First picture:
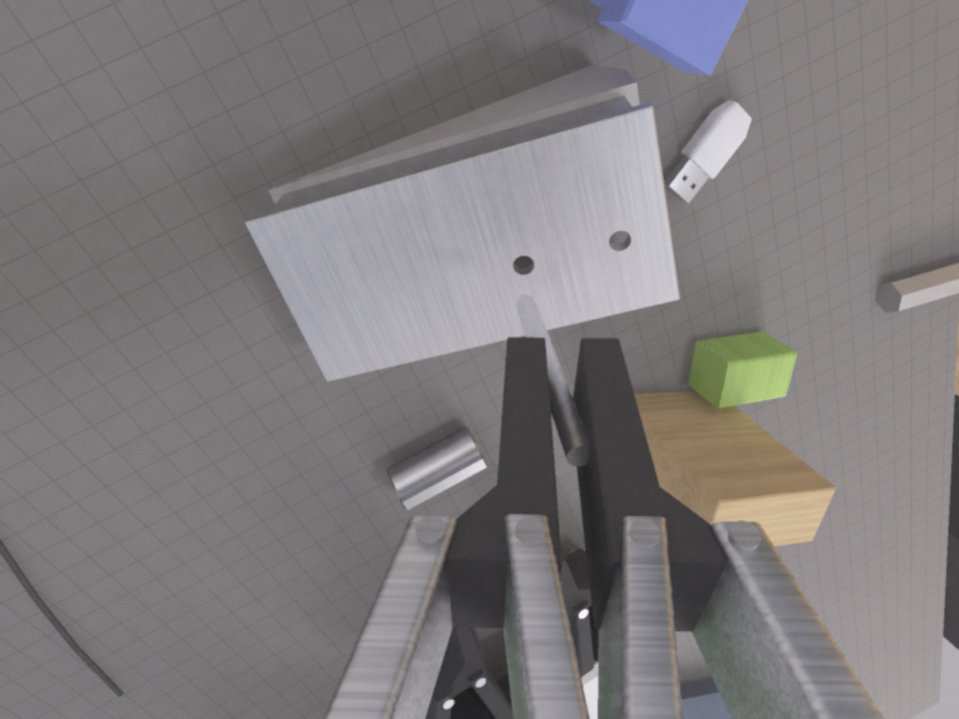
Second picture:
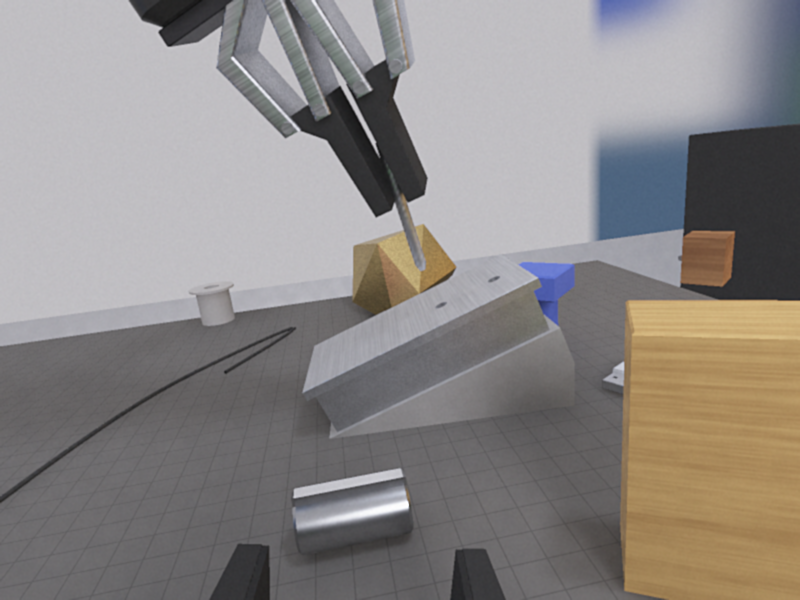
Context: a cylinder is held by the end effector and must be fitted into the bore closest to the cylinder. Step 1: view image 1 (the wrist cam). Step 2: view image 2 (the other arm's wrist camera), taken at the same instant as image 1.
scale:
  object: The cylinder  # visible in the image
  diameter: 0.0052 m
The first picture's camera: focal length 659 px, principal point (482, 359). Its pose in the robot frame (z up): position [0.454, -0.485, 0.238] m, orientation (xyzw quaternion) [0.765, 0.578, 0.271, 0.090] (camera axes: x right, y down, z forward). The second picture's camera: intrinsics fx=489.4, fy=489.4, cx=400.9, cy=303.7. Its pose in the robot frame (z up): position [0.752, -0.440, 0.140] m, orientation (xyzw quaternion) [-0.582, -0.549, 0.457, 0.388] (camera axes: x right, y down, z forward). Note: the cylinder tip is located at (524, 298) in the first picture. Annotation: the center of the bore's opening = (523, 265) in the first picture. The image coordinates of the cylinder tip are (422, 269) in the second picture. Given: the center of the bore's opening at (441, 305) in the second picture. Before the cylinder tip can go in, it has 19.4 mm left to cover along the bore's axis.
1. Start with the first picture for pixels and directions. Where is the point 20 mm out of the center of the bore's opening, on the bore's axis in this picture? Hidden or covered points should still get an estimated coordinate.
(526, 299)
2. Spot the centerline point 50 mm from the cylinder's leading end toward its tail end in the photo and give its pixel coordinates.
(568, 424)
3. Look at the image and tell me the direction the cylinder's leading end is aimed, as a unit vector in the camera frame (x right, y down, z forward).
[-0.13, -0.57, 0.81]
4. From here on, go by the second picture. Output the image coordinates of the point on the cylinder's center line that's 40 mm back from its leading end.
(395, 185)
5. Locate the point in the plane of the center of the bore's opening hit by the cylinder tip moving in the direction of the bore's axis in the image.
(440, 305)
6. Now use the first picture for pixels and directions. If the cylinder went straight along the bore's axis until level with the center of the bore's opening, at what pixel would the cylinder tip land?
(521, 265)
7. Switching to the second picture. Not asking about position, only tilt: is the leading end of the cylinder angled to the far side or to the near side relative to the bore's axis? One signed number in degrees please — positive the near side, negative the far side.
-4
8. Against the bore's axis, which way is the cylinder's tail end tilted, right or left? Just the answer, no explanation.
right
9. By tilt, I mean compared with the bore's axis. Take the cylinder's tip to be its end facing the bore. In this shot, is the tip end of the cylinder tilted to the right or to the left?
It's tilted to the left.
